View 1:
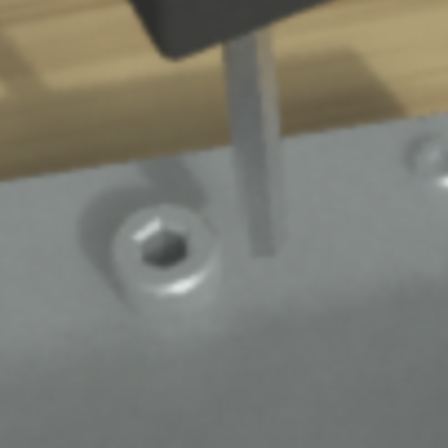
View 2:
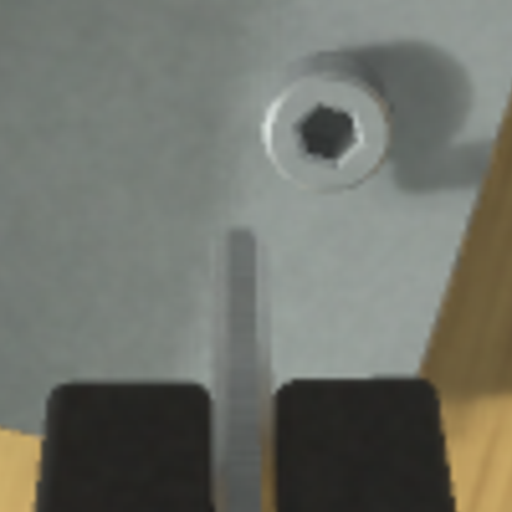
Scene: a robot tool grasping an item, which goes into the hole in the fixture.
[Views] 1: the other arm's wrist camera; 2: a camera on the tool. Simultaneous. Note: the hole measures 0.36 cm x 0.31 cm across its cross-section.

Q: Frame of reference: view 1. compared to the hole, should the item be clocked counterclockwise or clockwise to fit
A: clockwise
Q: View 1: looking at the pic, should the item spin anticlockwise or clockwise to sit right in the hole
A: clockwise
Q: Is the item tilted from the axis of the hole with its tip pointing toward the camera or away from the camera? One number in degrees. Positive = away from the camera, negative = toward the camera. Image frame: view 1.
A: 0
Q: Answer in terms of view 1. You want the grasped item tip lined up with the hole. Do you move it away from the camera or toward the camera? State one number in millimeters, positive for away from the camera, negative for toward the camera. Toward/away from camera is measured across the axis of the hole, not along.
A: 3
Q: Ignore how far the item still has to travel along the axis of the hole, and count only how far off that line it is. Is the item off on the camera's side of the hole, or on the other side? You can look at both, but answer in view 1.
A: the camera's side
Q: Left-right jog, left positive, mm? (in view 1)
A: 7 mm
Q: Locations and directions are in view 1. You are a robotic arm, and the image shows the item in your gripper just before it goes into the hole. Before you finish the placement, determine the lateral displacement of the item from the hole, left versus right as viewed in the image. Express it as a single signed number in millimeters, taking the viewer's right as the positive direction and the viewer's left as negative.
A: +7 mm
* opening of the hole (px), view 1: (163, 245)
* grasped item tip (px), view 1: (264, 241)
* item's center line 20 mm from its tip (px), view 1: (248, 54)
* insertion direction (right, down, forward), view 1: [0.00, 0.50, 0.87]
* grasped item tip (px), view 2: (241, 247)
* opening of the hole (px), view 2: (328, 135)
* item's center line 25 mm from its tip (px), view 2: (243, 449)
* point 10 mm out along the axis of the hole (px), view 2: (334, 202)
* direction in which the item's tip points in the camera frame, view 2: [-0.01, -0.43, 0.90]
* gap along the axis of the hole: 4 mm
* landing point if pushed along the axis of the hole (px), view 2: (240, 222)
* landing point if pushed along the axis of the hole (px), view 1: (267, 271)
